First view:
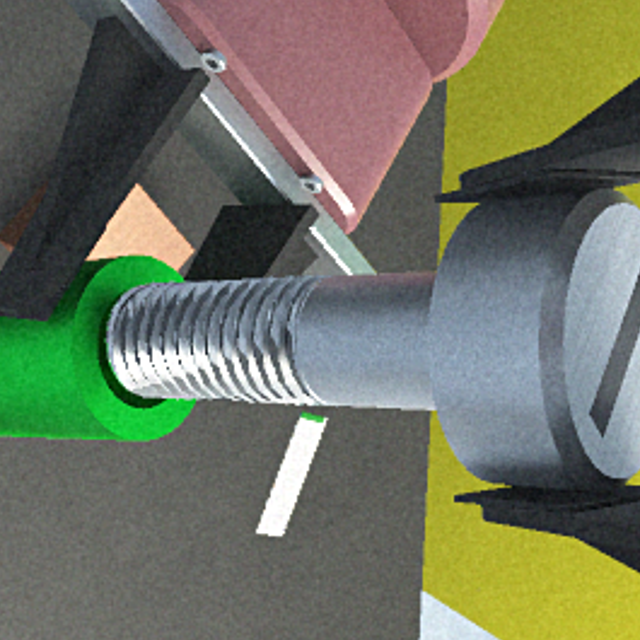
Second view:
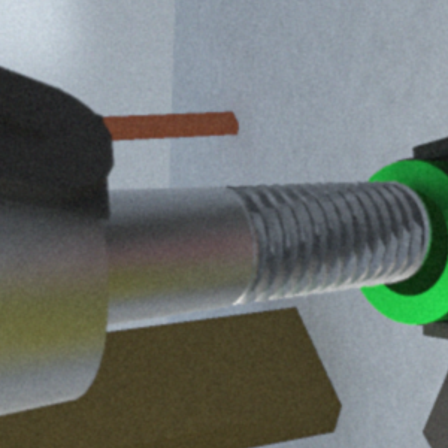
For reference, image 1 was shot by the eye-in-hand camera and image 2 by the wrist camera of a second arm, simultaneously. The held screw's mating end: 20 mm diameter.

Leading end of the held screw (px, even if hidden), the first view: [145, 340]
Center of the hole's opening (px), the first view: [143, 347]
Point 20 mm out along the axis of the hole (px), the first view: [227, 344]
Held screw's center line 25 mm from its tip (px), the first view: [254, 340]
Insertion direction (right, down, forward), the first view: [-0.75, 0.01, 0.66]
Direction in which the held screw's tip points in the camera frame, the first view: [-0.75, -0.02, 0.66]
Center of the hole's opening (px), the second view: [405, 243]
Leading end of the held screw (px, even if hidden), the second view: [394, 231]
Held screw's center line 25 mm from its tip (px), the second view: [296, 240]
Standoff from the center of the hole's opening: 2.8 mm
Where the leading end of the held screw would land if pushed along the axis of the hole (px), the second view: [404, 230]
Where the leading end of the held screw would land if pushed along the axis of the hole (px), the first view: [134, 340]
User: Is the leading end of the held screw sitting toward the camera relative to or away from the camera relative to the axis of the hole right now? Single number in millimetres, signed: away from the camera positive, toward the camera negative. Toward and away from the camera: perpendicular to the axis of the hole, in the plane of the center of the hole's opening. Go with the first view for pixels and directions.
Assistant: -2.1
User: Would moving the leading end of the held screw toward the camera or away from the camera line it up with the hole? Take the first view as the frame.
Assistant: Away
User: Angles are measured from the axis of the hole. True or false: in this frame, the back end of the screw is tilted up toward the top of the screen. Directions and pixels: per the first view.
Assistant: False
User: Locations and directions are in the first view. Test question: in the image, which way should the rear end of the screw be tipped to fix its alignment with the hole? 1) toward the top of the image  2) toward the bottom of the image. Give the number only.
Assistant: 1
